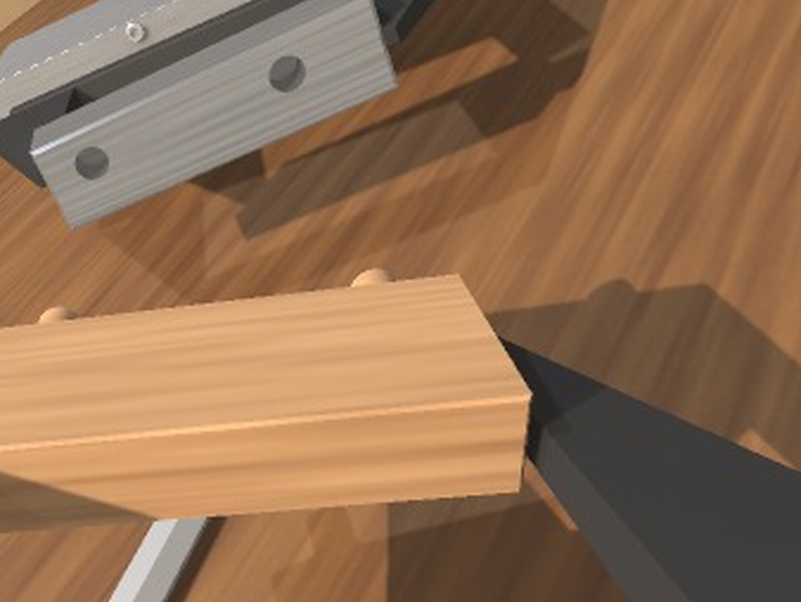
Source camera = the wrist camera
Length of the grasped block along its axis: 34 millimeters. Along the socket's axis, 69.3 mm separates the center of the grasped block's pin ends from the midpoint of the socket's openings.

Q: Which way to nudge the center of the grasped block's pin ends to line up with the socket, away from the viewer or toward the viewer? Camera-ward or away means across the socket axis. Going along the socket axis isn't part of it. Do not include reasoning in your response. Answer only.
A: toward
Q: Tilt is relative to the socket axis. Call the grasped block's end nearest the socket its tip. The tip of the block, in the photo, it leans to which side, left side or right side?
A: right
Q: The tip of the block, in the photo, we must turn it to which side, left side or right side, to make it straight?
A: left
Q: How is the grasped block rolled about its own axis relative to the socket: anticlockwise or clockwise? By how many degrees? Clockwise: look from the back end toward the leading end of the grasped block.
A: 16° clockwise
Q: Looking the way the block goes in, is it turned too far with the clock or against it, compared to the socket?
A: With it
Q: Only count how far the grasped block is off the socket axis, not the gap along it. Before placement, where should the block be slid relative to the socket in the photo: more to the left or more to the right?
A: It should be slid more to the right.
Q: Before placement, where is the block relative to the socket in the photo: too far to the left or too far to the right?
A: It's too far to the left.
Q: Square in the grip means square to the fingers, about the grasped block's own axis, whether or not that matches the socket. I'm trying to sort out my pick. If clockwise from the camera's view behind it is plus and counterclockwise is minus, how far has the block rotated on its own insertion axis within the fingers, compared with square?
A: -5°
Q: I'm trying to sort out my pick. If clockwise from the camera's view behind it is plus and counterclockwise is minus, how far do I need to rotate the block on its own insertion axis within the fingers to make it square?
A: 5°
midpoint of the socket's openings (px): [186, 120]
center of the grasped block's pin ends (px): [212, 306]
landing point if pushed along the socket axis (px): [174, 143]
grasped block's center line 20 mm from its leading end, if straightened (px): [232, 388]
